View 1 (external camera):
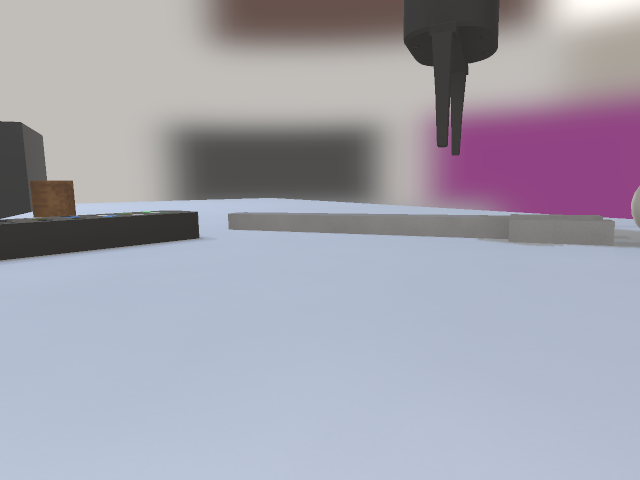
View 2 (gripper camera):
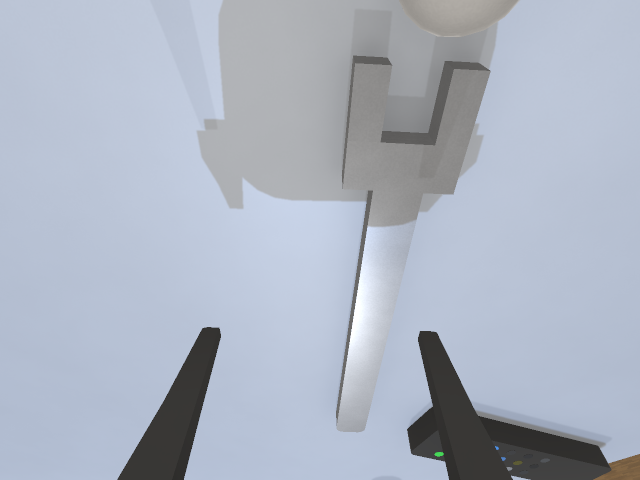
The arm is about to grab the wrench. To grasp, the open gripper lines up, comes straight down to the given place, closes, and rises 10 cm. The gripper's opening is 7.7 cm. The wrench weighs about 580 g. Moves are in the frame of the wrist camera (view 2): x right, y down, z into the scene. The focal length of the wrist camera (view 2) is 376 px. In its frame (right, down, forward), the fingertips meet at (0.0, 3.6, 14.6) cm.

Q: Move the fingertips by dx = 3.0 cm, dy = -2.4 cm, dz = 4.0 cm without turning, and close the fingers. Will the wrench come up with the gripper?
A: Yes

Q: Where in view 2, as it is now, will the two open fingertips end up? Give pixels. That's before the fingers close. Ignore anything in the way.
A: (301, 262) and (457, 265)

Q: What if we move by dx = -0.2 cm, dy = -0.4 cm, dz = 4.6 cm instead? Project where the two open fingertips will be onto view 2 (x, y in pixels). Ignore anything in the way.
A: (239, 300) and (390, 303)

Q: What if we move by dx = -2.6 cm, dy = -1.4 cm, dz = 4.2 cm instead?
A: (189, 283) and (344, 286)
